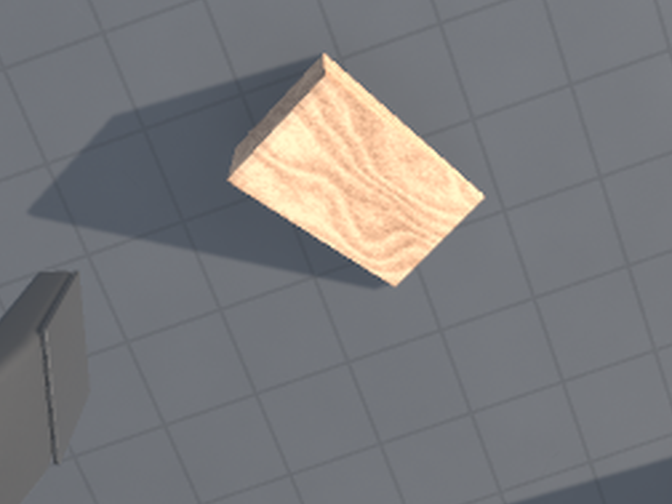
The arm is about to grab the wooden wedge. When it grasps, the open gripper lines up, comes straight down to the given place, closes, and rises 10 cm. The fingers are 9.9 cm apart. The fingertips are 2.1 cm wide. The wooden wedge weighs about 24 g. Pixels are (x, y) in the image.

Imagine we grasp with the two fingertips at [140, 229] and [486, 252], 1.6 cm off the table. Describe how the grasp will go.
It slips out of the fingers as they lift.
